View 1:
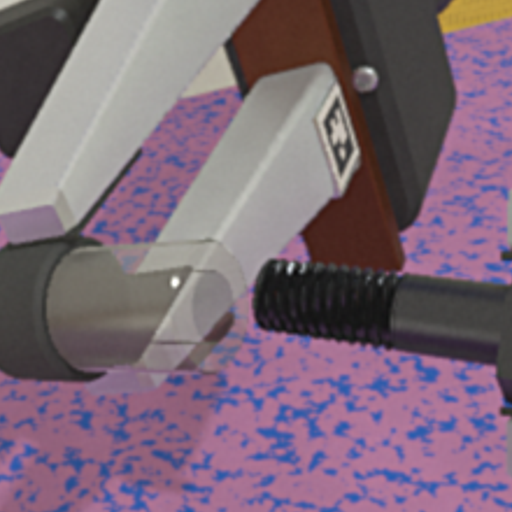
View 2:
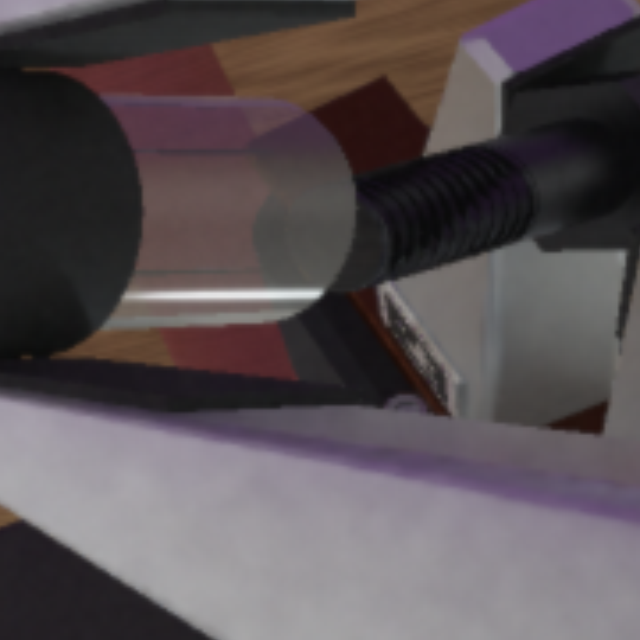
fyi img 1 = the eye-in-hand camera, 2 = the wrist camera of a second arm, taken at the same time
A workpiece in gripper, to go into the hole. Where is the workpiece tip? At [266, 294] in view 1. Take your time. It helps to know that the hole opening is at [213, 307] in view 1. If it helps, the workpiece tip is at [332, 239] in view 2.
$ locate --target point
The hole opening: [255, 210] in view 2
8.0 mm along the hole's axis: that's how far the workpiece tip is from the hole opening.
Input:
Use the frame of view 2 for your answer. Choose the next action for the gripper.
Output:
Swing the workpiece's tail end 11° down in the image, pivoting on its tip. Move the workpiece 2.1 mm up in the image and 0.7 mm towards the camera. Then guide it straight in.
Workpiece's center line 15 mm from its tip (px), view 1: [408, 313]
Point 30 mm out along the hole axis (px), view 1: [483, 302]
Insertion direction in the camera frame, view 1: [-0.77, -0.02, 0.64]
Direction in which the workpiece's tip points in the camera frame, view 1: [-0.84, -0.16, 0.52]
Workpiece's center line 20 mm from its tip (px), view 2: [532, 182]
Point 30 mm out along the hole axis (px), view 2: [560, 206]
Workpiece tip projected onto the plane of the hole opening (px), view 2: [245, 241]
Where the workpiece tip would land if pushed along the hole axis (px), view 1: [204, 295]
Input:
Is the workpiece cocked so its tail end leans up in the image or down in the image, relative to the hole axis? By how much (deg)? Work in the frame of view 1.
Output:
8° down
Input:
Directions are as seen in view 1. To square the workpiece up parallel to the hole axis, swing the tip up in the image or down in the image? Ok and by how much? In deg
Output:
8° down
